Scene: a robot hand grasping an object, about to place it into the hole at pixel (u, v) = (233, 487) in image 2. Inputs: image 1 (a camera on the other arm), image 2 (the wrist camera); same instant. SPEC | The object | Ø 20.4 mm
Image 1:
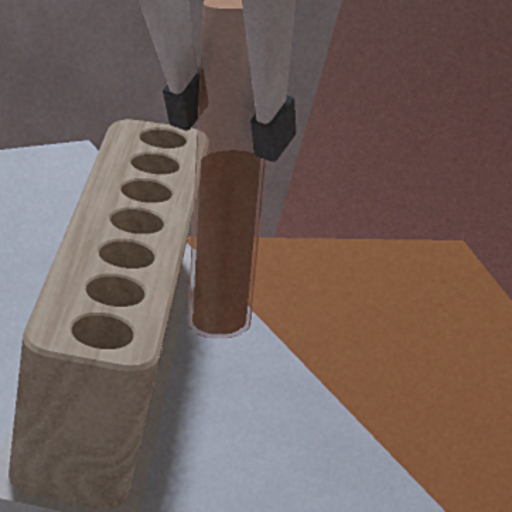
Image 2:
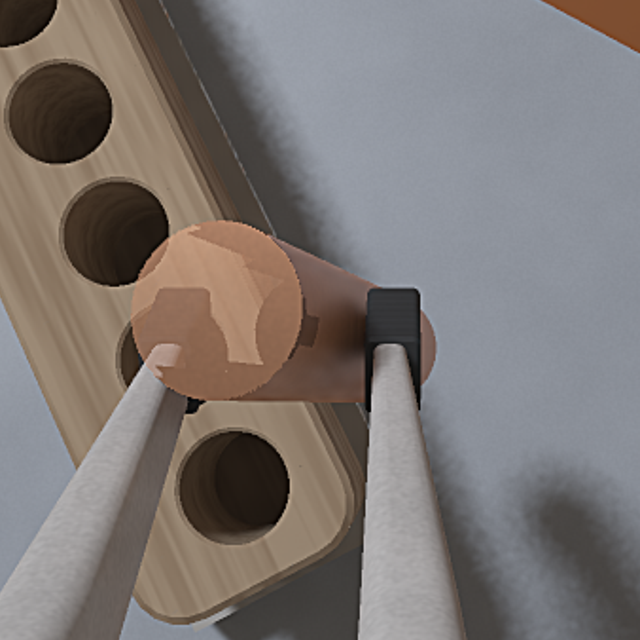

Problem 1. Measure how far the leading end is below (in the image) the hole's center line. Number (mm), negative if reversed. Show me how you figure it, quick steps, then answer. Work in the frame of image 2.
Leading end at (384, 348), hole at (233, 487)
Gap along the axis ≈ 3.2 mm
Pushed straight in, it lands at (384, 349)
Its miss has a component of 138.7 px toward the top of the picture
Scale that way ≈ 5.38 px/mm
Offset = 138.7 / 5.38 = 25.8 mm
Final answer: -25.8
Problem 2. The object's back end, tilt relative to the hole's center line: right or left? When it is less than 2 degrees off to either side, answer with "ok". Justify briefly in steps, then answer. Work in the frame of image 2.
Leading end at (384, 348)
50 mm back along its center line: (320, 333)
If it were straight, that would be at (377, 330)
The difference has a component of 57.7 px left
At about 6.62 px/mm, that's 57.7 / 6.62 = 8.7 mm
Its back end leans asin(8.7 / 50) = 10° that way, so its leading end points right
Final answer: left
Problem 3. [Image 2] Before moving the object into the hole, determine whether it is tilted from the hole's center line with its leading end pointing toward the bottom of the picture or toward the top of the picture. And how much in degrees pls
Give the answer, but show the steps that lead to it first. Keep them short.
Leading end at (384, 348)
50 mm back along its center line: (320, 333)
If it were straight, that would be at (377, 330)
The difference has a component of 2.8 px toward the bottom of the picture
At about 6.69 px/mm, that's 2.8 / 6.69 = 0.4 mm
Its back end leans asin(0.4 / 50) = 0° that way
Final answer: 0 degrees
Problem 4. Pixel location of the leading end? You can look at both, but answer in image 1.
(218, 325)
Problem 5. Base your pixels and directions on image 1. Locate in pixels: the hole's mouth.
(102, 330)
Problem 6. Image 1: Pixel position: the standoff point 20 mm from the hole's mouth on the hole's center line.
(111, 277)
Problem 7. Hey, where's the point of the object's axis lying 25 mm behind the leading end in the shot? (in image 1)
(223, 255)
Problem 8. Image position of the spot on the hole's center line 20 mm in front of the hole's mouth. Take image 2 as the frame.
(218, 494)
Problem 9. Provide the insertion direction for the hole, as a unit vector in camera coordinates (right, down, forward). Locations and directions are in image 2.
[0.00, 0.20, 0.98]
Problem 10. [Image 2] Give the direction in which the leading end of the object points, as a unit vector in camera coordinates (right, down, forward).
[0.17, 0.19, 0.97]
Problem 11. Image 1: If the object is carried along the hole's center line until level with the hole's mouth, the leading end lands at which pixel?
(216, 334)
